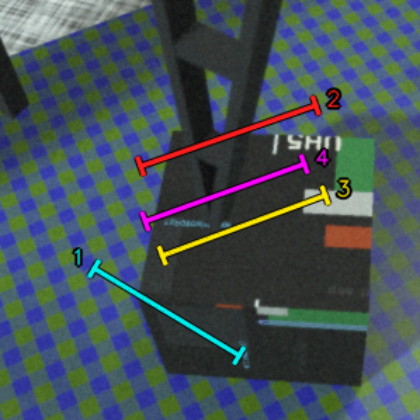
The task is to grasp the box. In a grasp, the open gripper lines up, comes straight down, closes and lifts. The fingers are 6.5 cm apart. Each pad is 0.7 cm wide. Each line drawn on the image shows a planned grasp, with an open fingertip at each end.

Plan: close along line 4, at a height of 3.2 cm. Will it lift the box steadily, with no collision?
No
